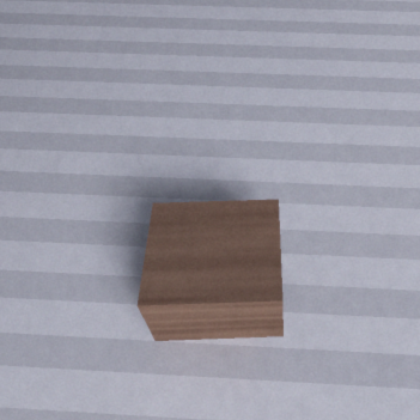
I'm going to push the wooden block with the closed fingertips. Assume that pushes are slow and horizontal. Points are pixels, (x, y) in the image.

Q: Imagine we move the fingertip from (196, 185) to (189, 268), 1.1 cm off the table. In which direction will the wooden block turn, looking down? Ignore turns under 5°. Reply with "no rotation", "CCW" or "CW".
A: CCW
